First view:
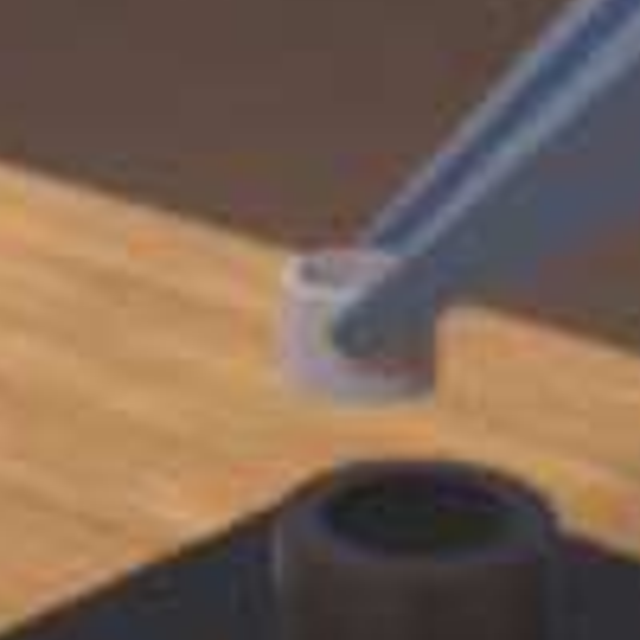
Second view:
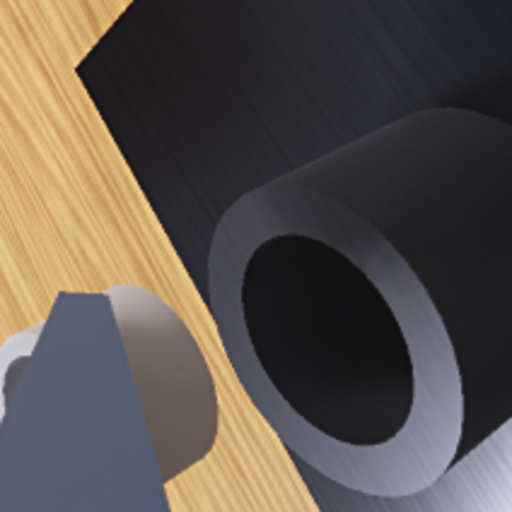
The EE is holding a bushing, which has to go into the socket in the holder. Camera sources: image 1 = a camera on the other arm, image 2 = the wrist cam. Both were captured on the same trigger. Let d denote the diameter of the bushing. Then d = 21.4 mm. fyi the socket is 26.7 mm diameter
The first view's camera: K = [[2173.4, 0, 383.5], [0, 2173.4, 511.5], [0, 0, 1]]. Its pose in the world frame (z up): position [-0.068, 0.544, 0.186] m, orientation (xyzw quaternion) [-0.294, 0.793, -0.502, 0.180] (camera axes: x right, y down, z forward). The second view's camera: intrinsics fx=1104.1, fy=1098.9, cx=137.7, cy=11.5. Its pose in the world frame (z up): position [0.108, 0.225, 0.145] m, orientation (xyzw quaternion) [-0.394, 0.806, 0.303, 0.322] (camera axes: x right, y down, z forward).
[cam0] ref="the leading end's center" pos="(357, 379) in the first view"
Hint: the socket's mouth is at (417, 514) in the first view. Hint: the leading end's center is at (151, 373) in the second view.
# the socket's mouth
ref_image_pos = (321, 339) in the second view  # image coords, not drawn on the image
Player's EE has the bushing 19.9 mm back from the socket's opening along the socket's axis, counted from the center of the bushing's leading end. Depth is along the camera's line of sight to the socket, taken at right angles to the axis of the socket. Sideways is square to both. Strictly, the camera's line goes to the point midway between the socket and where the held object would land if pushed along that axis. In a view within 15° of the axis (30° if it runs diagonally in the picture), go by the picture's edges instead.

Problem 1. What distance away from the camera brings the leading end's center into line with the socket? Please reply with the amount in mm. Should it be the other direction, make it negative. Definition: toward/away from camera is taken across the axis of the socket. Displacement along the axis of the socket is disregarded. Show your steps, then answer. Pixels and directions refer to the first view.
The first view: leading end at (357, 379), socket at (417, 514)
The second view: leading end at (151, 373), socket at (321, 339)
Let g be the gap along the axis, d the offset away from the first view's camera, and s the offset to the right in the first view
s ≈ -8.4 mm
In the first view it looks 17.9 mm out along the axis: 0.9 g + 0.43 d + 0.01 s = 17.9
In the second view it looks 18.6 mm out along the axis: 0.78 g - 0.51 d - 0.37 s = 18.6
Solving: g = 19.9 mm, d = 0.1 mm
Final answer: -0.1

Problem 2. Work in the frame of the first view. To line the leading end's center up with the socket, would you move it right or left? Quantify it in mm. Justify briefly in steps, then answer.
Leading end at (357, 379), socket at (417, 514)
Gap along the axis ≈ 19.9 mm
Pushed straight in, it lands at (357, 513)
Its miss has a component of 60.7 px left
Scale that way ≈ 7.25 px/mm
Offset = 60.7 / 7.25 = 8.4 mm
Final answer: 8.4 mm right

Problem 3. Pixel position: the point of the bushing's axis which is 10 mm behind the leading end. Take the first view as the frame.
(359, 308)

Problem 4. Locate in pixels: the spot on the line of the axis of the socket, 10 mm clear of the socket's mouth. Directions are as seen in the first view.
(418, 447)

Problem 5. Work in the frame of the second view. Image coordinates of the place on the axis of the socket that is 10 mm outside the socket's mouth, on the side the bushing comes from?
(264, 376)

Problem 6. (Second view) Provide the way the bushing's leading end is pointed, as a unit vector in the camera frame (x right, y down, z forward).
[0.74, -0.21, 0.64]

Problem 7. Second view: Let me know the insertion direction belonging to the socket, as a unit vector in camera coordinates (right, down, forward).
[0.76, -0.24, 0.61]

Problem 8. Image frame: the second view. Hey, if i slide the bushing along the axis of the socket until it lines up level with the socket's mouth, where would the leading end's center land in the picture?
(270, 304)

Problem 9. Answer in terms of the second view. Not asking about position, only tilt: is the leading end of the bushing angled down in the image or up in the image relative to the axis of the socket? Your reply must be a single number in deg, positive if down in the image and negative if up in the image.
0

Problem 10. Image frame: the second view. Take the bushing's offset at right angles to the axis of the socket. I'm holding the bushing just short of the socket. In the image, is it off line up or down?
up

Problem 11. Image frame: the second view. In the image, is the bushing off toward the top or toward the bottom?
Top
